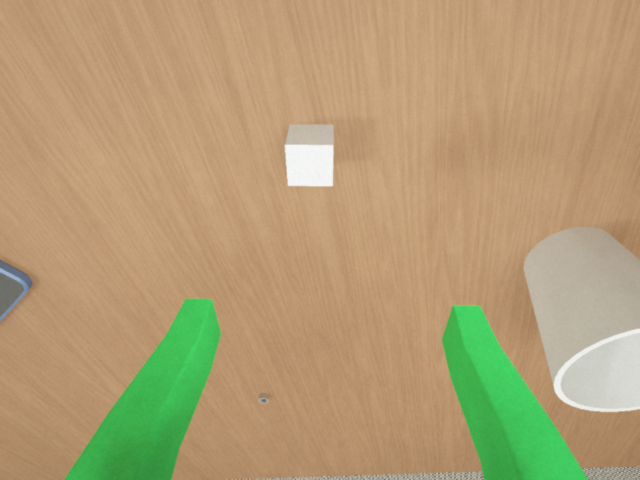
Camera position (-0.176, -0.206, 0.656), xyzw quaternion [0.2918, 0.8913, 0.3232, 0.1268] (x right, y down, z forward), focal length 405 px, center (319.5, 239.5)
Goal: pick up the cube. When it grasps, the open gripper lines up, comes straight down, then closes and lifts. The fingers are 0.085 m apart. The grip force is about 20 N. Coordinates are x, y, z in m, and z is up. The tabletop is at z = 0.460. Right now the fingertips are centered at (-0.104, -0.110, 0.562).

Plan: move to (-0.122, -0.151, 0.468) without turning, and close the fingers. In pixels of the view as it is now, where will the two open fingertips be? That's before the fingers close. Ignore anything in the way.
(224, 103) and (402, 105)

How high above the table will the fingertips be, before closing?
0.008 m

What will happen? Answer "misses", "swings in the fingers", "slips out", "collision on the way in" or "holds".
misses
